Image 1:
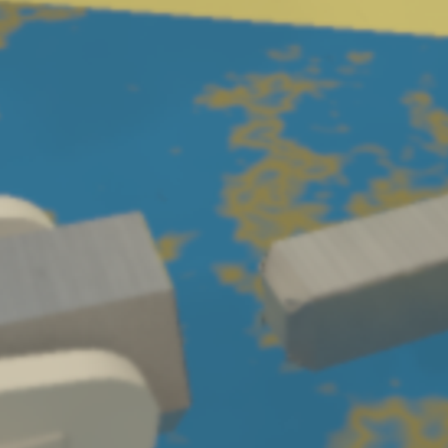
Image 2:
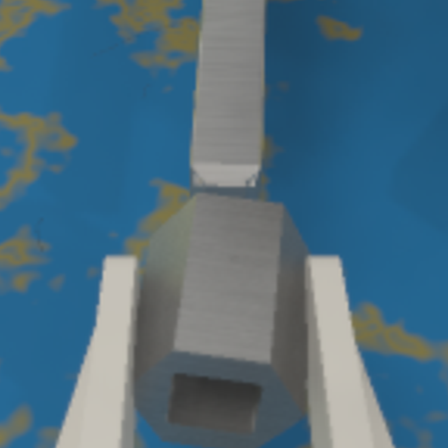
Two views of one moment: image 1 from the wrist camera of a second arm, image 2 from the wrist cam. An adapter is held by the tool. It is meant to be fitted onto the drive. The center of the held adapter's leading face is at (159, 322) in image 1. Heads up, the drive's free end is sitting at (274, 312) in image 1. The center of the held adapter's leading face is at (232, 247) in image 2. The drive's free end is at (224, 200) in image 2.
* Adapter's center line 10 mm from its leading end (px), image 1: (47, 347)
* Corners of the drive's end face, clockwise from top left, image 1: (256, 257), (290, 305), (291, 368), (259, 319)
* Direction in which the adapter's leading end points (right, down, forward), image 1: [0.94, -0.20, 0.26]
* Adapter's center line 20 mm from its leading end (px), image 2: (216, 377)
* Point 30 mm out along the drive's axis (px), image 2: (214, 389)
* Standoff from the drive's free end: 11 mm
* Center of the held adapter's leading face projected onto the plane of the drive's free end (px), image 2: (235, 180)
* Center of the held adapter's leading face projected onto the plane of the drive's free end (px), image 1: (279, 288)
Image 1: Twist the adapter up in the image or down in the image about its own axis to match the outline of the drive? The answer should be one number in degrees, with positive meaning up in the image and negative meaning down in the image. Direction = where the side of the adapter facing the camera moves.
5
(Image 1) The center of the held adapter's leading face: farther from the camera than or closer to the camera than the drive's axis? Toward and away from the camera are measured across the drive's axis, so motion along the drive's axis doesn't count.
Closer
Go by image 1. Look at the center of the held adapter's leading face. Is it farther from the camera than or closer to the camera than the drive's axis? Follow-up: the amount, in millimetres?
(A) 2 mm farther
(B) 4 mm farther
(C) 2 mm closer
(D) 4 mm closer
D
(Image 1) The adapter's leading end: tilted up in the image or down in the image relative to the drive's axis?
Down
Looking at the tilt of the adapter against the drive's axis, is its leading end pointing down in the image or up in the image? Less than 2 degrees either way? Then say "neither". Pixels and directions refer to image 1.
Down
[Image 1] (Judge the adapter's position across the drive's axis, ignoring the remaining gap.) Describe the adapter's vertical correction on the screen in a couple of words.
Move it down
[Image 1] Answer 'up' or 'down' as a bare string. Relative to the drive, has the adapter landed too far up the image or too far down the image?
up
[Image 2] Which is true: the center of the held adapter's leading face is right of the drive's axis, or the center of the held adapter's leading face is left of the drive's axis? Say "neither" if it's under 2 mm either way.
neither
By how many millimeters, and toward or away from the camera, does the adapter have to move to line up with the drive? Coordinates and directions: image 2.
4 mm away from the camera.
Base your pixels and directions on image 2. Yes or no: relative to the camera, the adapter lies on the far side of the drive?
No
